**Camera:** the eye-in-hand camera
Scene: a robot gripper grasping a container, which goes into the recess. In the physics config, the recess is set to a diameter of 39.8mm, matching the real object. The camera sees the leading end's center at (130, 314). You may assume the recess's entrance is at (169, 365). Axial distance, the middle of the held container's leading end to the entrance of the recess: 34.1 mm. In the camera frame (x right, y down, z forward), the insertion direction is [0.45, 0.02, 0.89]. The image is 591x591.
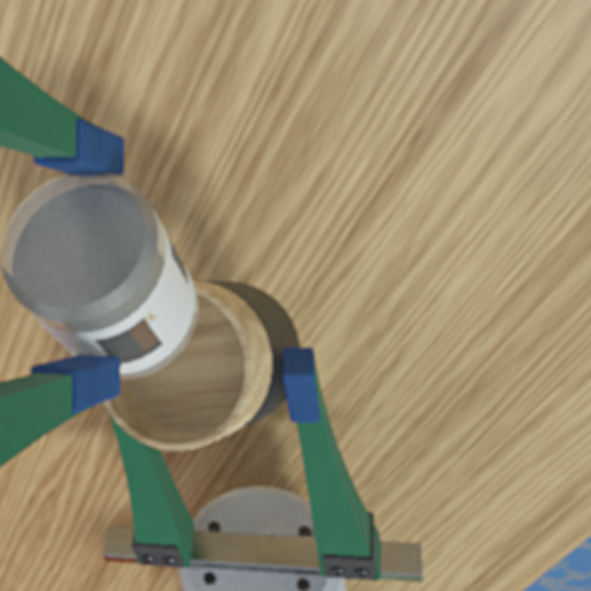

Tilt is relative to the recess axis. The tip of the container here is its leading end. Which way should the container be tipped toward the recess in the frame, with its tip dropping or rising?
rising
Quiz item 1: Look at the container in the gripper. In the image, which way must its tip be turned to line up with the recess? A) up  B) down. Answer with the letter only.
A
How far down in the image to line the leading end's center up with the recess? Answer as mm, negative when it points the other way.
13.4
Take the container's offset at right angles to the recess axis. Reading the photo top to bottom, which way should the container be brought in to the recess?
Toward the bottom
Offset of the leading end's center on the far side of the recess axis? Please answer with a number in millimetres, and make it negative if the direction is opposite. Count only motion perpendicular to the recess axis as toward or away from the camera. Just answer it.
-6.3
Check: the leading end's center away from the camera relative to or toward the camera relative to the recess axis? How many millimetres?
6.3 mm toward
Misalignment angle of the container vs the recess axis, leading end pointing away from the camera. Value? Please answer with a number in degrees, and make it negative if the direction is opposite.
11
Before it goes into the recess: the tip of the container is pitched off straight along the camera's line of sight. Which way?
Away from the lens
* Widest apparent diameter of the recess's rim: 157 px
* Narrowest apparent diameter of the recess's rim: 144 px
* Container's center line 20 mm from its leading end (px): (105, 281)
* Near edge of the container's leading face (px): (190, 308)
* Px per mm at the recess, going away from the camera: 3.7
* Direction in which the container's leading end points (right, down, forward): [0.31, 0.38, 0.87]
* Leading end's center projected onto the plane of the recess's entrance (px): (184, 309)
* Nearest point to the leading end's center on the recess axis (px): (114, 377)
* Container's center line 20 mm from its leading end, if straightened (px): (91, 316)
